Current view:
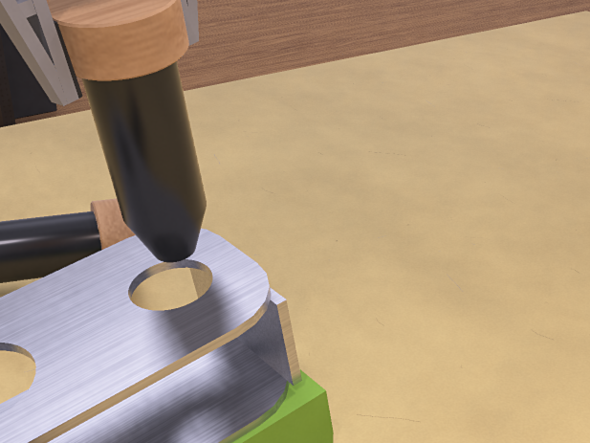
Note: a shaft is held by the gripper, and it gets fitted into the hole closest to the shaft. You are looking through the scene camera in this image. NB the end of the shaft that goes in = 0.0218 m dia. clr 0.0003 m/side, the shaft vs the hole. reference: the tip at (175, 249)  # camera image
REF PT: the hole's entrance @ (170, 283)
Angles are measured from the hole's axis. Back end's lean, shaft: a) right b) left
a
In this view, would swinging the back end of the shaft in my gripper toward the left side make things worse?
No
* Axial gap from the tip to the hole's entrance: 3.8 mm
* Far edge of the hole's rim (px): (164, 261)
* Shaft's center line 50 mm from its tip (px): (130, 73)
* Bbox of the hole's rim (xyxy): [128, 259, 212, 310]
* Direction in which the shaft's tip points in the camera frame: [0.06, 0.74, 0.67]
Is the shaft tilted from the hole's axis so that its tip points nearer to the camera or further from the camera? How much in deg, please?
Further, 2 deg
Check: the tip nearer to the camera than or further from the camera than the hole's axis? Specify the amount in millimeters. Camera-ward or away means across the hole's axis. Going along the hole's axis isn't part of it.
Further, 9.5 mm
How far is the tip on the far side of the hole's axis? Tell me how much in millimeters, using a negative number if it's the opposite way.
9.5
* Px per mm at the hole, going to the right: 3.9
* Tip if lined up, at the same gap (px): (167, 272)
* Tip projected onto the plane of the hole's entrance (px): (178, 261)
